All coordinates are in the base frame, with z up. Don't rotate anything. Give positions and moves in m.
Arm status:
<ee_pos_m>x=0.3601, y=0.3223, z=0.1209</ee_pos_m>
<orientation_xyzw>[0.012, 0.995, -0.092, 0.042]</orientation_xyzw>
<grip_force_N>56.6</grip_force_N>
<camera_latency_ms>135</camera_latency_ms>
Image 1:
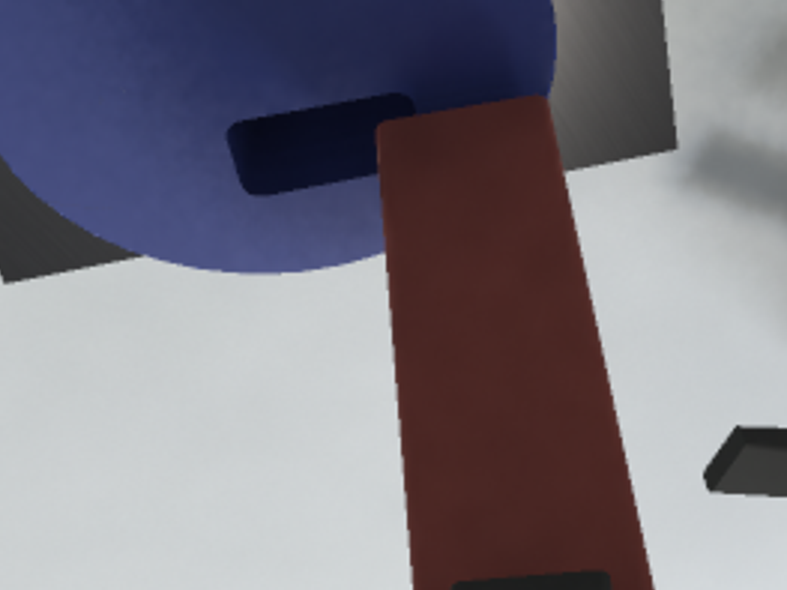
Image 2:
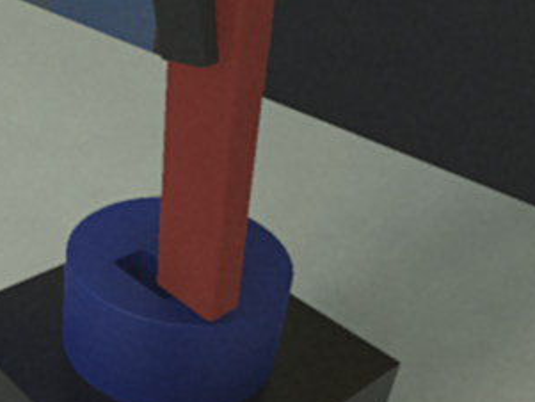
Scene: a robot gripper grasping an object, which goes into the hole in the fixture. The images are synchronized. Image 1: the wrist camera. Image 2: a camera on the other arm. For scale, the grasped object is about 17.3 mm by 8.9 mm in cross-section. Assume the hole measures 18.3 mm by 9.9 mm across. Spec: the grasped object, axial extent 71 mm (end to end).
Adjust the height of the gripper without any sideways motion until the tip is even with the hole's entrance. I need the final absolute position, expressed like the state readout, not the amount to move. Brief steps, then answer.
Now at x=0.3601, y=0.3223, z=0.1209
Move by x=0.0000, y=0.0000, z=-0.0031
x: 0.3601 + 0.0000 = 0.3601
y: 0.3223 + 0.0000 = 0.3223
z: 0.1209 - 0.0031 = 0.1178
Answer: x=0.3601, y=0.3223, z=0.1178
